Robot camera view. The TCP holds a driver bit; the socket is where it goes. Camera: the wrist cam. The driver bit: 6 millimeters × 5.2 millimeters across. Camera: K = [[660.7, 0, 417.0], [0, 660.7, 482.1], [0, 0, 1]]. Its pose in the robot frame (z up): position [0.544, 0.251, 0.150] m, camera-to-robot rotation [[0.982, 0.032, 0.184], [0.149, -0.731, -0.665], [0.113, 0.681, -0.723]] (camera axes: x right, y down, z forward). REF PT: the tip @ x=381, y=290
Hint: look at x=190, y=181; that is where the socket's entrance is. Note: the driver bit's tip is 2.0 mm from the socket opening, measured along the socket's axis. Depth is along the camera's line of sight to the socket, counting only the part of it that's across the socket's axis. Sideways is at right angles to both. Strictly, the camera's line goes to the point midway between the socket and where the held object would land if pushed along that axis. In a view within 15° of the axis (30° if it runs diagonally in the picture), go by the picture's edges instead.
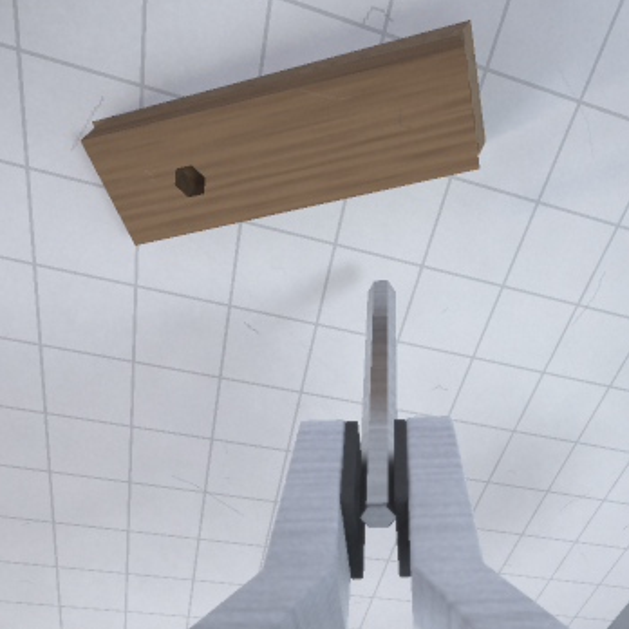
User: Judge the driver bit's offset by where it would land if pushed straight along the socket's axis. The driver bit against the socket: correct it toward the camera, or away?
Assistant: toward the camera
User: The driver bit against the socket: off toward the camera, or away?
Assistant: away
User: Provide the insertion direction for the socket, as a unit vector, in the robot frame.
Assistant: [0.08, 0.03, -1.00]
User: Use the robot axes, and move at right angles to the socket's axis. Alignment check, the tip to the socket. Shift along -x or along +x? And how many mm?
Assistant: -x, 39 mm
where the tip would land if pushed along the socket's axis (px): x=381, y=286
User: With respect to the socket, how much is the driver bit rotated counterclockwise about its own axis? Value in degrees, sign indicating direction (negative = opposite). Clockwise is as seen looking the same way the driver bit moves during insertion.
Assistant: -10
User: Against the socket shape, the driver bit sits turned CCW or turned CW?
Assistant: CW
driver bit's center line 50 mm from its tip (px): x=379, y=440
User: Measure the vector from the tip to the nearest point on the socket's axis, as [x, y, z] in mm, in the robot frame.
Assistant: [-39.4, 17.0, -2.6]
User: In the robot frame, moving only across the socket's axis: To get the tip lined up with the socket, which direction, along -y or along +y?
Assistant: +y
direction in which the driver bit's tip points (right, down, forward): [-0.03, -0.70, 0.72]
